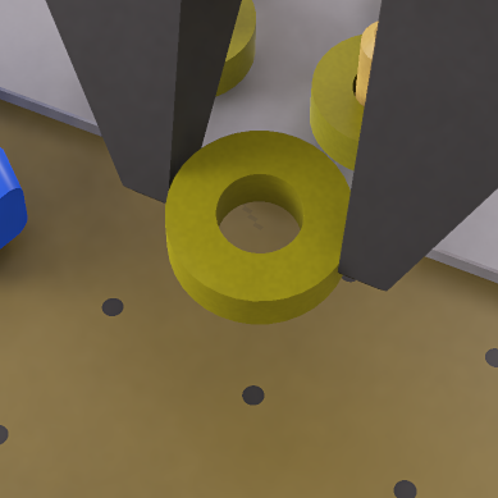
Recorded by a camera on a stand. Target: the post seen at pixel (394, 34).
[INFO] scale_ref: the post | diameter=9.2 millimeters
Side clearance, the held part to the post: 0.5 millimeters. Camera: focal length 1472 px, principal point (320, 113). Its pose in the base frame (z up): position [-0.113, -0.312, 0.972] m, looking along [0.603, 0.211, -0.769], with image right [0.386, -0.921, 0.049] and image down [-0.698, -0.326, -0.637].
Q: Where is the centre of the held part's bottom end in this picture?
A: (259, 239)

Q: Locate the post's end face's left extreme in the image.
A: (374, 32)

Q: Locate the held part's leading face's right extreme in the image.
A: (350, 248)

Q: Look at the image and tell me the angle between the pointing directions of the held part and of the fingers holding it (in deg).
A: 35 deg

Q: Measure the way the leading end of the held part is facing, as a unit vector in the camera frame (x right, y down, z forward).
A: [-0.05, 0.50, 0.86]

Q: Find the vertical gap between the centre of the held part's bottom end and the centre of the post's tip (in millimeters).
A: 3 mm

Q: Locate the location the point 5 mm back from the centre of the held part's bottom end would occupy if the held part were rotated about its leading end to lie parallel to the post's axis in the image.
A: (259, 215)

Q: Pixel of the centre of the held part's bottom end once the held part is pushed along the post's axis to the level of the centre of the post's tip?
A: (258, 254)

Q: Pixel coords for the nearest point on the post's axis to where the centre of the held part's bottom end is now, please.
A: (396, 18)

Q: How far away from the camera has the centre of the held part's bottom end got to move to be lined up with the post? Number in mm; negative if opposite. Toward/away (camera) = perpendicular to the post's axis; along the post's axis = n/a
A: 38

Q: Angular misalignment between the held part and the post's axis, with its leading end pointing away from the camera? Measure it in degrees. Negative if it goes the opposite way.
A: 9

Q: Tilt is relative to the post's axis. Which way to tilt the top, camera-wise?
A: Away from the camera.

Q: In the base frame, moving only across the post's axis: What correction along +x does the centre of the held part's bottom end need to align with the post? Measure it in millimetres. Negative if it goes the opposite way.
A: 41

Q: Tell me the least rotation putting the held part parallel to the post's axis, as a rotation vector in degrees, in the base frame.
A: [-4, 9, 0]

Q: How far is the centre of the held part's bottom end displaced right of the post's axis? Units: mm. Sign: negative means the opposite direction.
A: -15

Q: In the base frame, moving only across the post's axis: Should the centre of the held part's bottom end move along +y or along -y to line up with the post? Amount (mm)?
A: -y, 2 mm

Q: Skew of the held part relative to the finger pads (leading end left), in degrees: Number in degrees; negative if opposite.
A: 7

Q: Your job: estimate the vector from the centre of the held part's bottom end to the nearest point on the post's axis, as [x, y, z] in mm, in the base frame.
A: [41.2, -2.1, 0.0]
